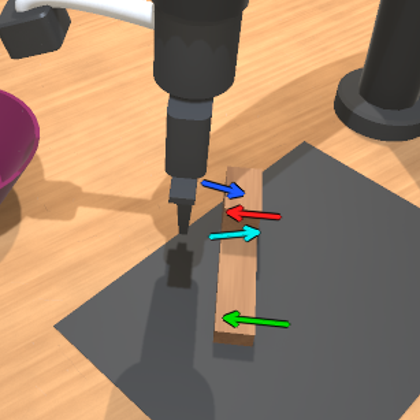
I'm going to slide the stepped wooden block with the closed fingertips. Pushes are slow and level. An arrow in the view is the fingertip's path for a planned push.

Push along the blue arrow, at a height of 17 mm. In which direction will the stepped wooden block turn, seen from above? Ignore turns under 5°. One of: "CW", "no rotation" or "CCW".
CW

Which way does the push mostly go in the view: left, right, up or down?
right
